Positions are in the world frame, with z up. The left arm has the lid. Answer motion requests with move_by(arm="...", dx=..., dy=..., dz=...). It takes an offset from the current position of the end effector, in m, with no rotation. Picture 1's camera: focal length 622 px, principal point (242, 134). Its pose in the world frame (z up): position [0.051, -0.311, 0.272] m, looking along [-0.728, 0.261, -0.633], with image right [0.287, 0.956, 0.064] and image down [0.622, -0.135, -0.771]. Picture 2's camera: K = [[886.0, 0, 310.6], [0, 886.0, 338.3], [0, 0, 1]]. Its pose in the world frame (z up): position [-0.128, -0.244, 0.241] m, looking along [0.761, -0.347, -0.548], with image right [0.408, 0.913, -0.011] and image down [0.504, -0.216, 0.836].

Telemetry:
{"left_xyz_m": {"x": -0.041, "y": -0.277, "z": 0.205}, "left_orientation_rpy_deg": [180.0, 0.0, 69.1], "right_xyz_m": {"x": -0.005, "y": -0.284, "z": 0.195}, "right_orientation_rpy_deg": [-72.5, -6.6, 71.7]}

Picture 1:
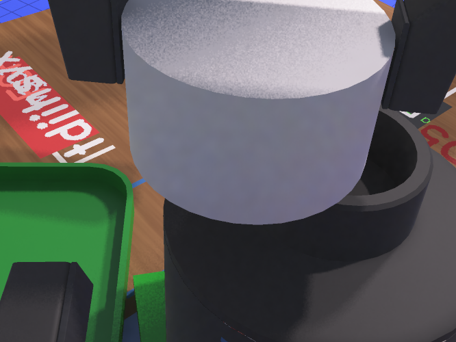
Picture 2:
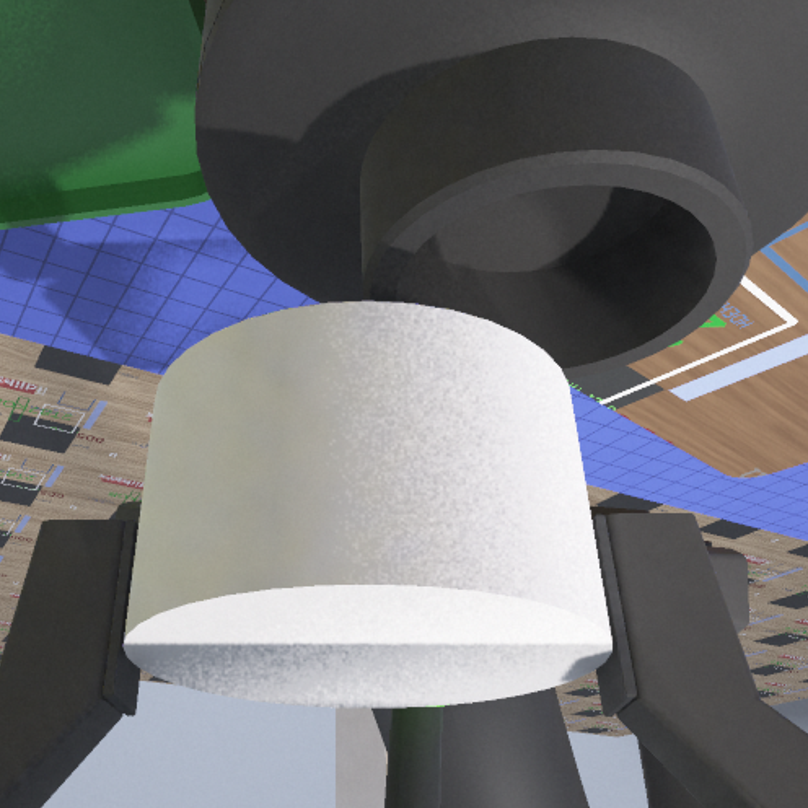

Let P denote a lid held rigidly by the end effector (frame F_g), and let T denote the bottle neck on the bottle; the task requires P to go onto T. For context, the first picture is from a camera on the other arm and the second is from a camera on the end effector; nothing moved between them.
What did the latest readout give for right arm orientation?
[-72.5, -6.6, 71.7]
